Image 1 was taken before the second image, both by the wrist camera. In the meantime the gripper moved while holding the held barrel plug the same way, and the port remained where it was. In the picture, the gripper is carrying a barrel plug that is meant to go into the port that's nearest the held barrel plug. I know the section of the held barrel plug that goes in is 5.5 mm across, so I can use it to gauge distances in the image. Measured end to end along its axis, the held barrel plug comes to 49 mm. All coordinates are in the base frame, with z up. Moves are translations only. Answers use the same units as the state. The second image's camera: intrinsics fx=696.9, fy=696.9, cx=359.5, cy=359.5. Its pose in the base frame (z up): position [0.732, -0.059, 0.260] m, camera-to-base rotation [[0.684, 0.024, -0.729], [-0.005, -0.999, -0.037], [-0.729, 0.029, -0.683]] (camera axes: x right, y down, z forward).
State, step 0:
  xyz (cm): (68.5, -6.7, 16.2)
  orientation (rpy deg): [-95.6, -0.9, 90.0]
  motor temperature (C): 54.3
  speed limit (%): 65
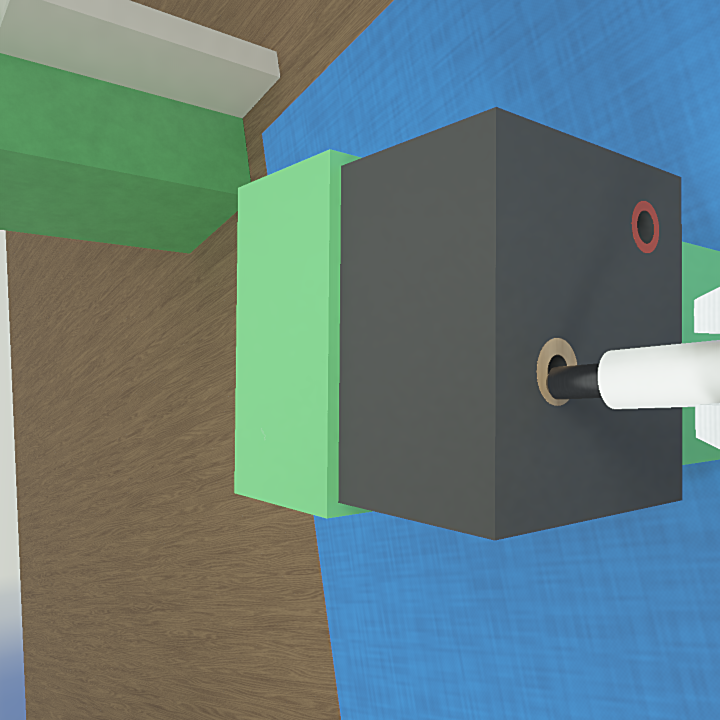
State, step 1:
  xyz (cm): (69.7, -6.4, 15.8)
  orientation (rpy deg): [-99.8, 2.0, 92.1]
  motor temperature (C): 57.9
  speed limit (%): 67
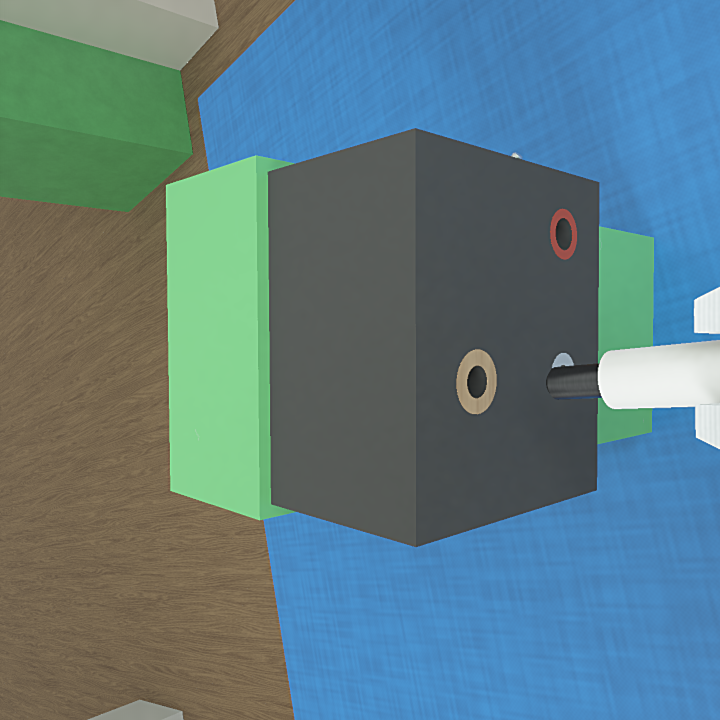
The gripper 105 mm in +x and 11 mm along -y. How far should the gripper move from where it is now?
(10.5, -1.1, 0.0)
